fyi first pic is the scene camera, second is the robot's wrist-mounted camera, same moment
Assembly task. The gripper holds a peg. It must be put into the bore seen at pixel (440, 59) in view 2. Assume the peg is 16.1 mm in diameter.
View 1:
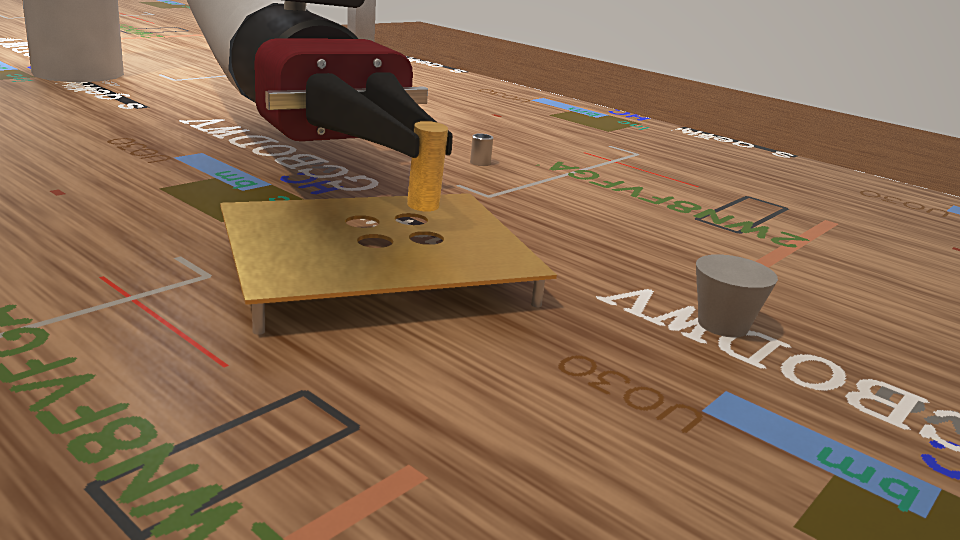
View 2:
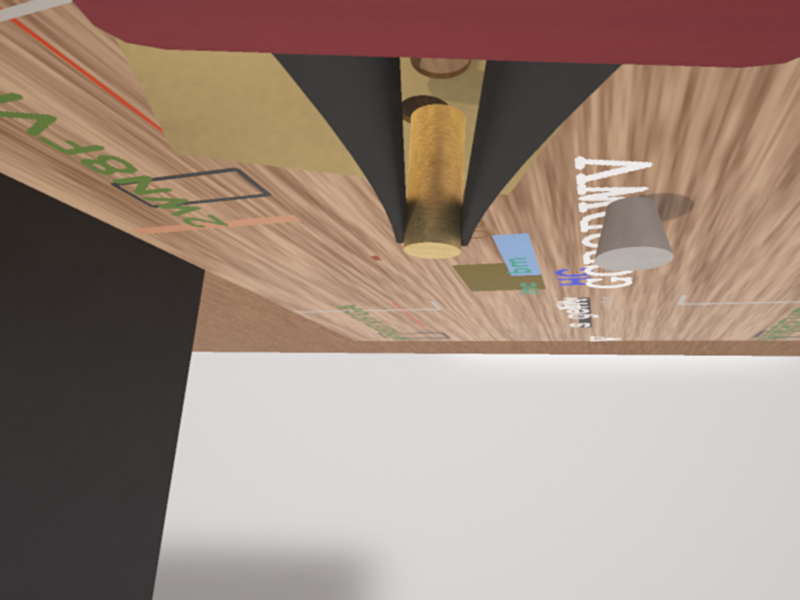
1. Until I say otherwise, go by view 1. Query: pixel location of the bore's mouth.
(411, 219)
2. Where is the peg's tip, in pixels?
(423, 204)
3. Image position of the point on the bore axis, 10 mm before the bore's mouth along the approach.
(412, 200)
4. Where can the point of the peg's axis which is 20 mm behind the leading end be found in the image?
(427, 167)
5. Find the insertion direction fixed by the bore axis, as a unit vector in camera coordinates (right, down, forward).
[-0.09, 0.91, 0.40]
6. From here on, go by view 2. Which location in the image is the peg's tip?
(438, 119)
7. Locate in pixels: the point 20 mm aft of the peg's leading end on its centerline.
(435, 182)
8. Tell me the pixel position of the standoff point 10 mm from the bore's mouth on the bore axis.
(439, 90)
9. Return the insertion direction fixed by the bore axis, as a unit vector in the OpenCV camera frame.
[0.06, -0.97, 0.25]
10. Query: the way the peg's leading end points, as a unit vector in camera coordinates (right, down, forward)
[0.06, -0.98, 0.19]
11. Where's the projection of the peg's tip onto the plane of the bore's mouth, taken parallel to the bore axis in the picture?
(439, 84)
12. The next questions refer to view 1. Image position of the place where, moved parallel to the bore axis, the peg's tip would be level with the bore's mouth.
(421, 226)
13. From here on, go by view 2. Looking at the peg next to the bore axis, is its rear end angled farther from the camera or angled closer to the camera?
Farther
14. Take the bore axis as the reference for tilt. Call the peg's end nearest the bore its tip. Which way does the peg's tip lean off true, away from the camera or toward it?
Toward
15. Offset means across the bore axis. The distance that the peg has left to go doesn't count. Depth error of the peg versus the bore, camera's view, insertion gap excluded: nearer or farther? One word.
farther
